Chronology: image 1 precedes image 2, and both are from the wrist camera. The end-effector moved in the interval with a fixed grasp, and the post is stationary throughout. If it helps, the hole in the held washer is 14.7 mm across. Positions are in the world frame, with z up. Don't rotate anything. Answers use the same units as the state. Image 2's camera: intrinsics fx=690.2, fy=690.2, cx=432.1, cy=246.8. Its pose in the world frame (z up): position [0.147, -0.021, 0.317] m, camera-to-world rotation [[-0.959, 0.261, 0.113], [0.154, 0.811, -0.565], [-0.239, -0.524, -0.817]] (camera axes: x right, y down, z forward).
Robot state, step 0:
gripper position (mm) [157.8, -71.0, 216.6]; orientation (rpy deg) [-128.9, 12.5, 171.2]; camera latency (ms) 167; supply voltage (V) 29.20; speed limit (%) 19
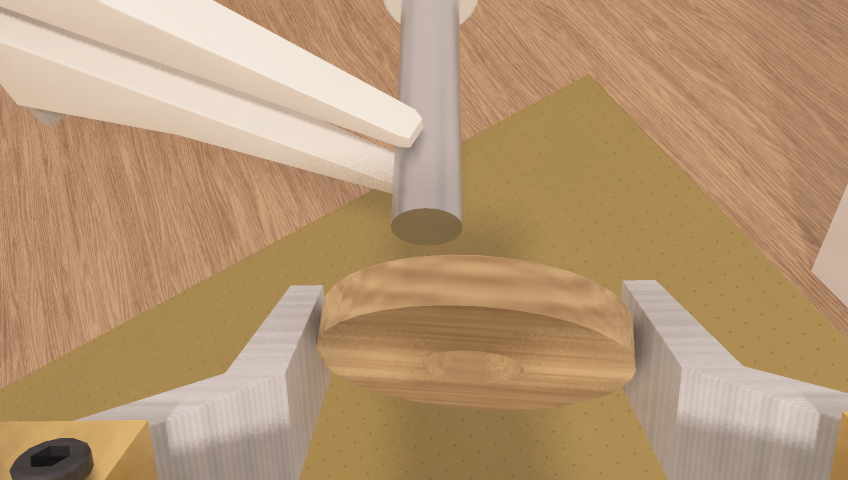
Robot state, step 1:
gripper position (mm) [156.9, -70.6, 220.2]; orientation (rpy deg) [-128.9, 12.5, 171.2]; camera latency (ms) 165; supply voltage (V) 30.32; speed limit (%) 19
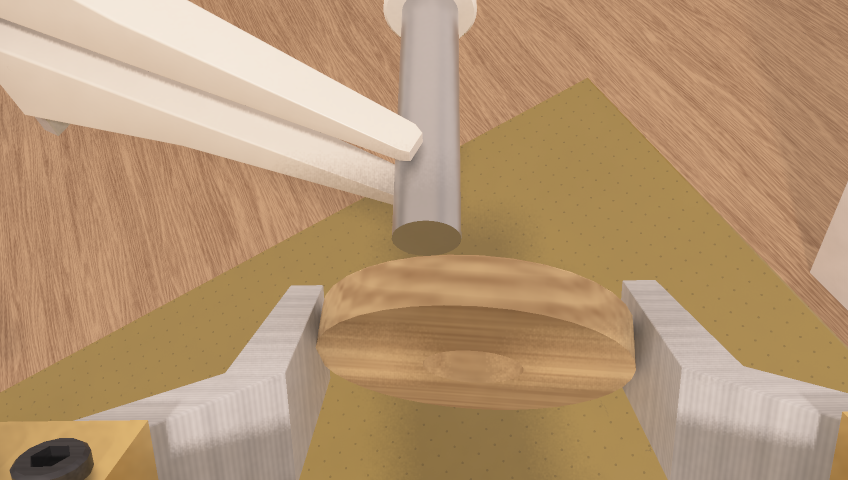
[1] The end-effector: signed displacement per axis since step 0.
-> [-0.9, 0.4, 3.6]
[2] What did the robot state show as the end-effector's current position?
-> [156.9, -70.6, 220.2]
